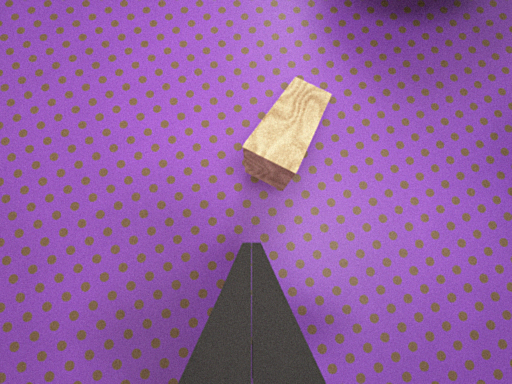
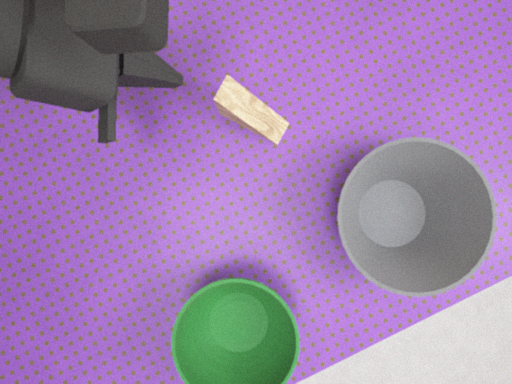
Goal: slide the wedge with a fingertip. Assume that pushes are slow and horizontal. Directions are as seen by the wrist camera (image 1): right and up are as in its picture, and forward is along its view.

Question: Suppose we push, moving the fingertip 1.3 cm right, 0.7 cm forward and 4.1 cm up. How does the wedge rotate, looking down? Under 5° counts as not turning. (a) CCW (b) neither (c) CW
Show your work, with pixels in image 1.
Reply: The push goes from (251, 252) to (280, 159).
In image 1, it goes mostly up.
The center of mass is at (285, 137). Projected to the push's height, it's at (290, 122).
The push's line passes through the center of mass.
Pushing up, through the center of mass, slides it with almost no turn.
Answer: b
